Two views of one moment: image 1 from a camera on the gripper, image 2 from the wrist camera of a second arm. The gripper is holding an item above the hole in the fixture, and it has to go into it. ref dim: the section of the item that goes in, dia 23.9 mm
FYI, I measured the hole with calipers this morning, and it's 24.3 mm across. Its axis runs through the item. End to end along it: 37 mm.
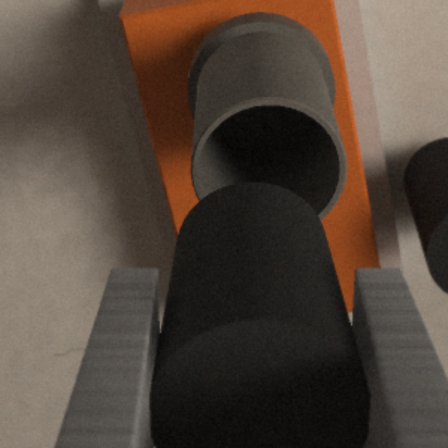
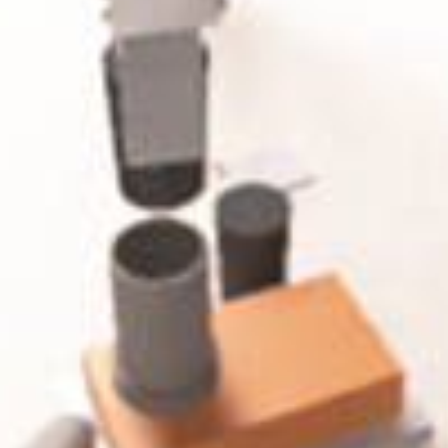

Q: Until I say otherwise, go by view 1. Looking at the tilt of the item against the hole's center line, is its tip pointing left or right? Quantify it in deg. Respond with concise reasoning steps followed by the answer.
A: Tip at (251, 250)
30 mm back along its center line: (257, 375)
If it were straight, that would be at (257, 375)
The difference has a component of 0.0 px left
At about 8.38 px/mm, that's 0.0 / 8.38 = 0.0 mm
Its back end leans asin(0.0 / 30) = 0° that way
Answer: 0°

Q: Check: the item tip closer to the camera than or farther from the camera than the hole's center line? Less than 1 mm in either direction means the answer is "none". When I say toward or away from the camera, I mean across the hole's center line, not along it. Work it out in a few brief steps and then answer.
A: View 1: tip at (251, 250), hole at (268, 171)
View 2: tip at (162, 183), hole at (158, 248)
Let g be the gap along the axis, d the offset away from view 1's camera, and s the offset to the right in view 1
s ≈ -3.6 mm
In view 1 it looks 11.4 mm out along the axis: 0.42 g + 0.91 d + 0.02 s = 11.4
In view 2 it looks 15.6 mm out along the axis: 0.75 g + 0.1 d + 0.66 s = 15.6
Solving: g = 23.7 mm, d = 1.6 mm
Answer: farther

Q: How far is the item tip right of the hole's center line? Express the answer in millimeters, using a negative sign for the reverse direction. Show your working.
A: Tip at (251, 250), hole at (268, 171)
Gap along the axis ≈ 23.9 mm
Pushed straight in, it lands at (248, 180)
Its miss has a component of 21.1 px left
Scale that way ≈ 5.85 px/mm
Offset = 21.1 / 5.85 = 3.6 mm
Answer: -3.6
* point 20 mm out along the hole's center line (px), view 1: (274, 226)
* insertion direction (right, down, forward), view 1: [0.00, -0.36, 0.93]
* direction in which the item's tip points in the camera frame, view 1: [0.00, -0.36, 0.93]
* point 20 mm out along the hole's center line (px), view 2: (154, 187)
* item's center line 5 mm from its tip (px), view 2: (161, 166)
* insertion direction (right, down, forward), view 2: [0.01, 0.87, 0.50]
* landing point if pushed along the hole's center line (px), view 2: (166, 256)

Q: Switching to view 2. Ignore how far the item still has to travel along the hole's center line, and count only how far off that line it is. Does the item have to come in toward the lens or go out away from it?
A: out

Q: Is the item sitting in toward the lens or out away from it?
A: in
